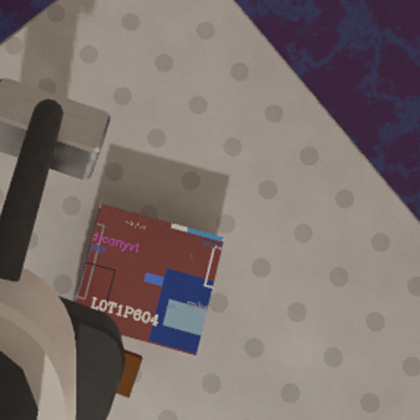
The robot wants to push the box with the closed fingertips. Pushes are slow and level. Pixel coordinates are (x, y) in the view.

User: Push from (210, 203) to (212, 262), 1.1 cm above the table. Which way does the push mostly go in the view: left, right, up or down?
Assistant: down

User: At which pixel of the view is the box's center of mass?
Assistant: (146, 276)

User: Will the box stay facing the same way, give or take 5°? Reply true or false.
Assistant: false
